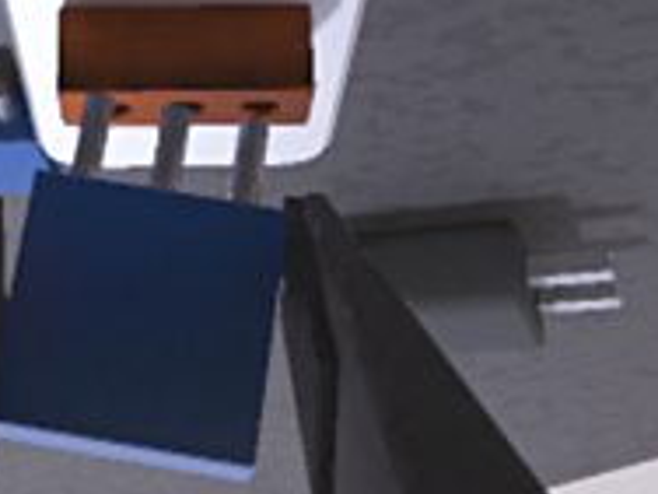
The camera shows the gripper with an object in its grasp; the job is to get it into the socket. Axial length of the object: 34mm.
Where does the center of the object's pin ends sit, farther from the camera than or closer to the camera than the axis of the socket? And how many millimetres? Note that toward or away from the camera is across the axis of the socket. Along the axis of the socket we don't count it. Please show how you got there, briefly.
Leading end at (177, 110), socket at (185, 109)
Gap along the axis ≈ 3.0 mm
Pushed straight in, it lands at (177, 83)
Its miss has a component of 26.7 px closer to the camera
Scale that way ≈ 3.46 px/mm
Offset = 26.7 / 3.46 = 7.7 mm
Final answer: Closer, 7.7 mm
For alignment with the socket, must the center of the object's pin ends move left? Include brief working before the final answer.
Leading end at (177, 110), socket at (185, 109)
Gap along the axis ≈ 3.0 mm
Pushed straight in, it lands at (177, 83)
Its miss has a component of 7.8 px left
Scale that way ≈ 9.49 px/mm
Offset = 7.8 / 9.49 = 0.8 mm
Final answer: No
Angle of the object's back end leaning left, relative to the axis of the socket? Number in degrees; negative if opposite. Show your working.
Leading end at (177, 110)
30 mm back along its center line: (126, 407)
If it were straight, that would be at (180, 411)
The difference has a component of 54.4 px left
At about 10.67 px/mm, that's 54.4 / 10.67 = 5.1 mm
Its back end leans asin(5.1 / 30) = 10° that way, so its leading end points right
Final answer: 10
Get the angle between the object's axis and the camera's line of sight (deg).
69°
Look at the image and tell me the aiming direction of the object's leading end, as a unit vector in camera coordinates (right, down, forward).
[0.17, -0.89, 0.43]
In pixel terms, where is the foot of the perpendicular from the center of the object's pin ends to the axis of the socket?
(185, 136)
